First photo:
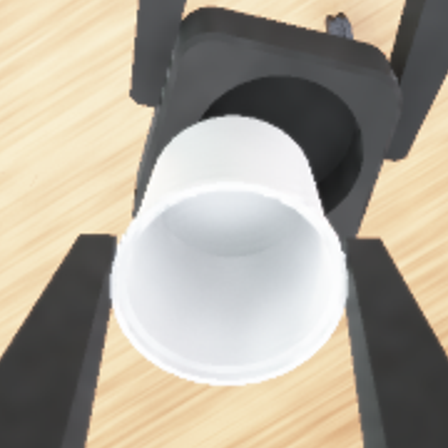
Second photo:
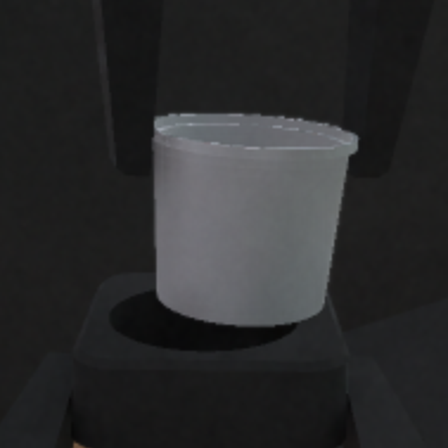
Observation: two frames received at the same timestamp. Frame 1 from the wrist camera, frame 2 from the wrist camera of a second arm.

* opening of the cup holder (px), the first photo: [277, 155]
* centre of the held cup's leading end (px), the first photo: [232, 189]
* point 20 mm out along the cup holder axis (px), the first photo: [284, 207]
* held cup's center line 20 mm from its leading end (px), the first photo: [231, 242]
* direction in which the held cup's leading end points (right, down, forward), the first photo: [-0.05, -0.31, 0.95]
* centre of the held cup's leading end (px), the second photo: [240, 295]
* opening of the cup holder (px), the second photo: [204, 315]
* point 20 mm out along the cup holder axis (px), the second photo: [207, 213]
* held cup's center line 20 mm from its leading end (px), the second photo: [247, 199]
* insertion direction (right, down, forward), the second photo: [-0.03, 0.99, 0.12]
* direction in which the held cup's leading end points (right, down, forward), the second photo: [-0.07, 0.99, 0.12]
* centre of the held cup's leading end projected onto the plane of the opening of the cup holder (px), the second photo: [240, 299]
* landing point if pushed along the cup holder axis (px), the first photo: [232, 187]
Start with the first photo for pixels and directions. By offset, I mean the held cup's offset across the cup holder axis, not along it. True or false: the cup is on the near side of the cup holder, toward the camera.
False
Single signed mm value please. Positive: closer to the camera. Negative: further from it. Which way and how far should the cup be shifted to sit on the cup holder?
6.5
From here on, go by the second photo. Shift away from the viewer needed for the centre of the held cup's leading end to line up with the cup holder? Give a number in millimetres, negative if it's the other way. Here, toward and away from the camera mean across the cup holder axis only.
-9.6
